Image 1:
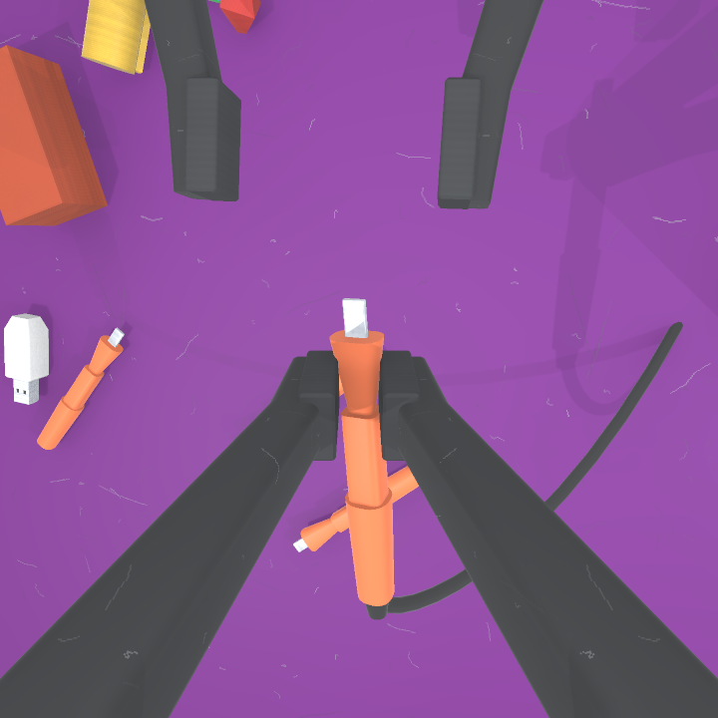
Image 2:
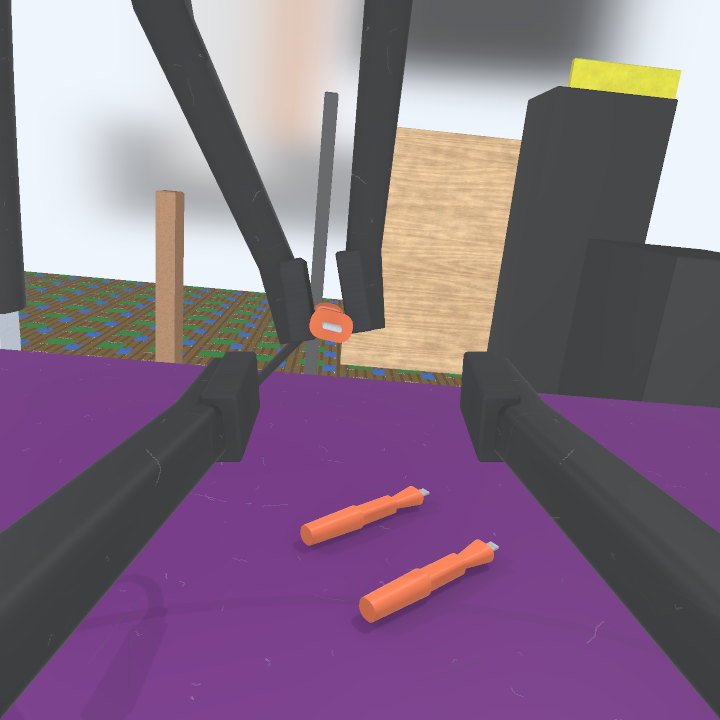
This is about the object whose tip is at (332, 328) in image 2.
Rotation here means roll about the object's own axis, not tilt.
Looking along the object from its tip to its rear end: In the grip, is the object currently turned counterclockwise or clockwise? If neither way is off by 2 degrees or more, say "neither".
clockwise

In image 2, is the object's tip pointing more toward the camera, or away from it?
toward
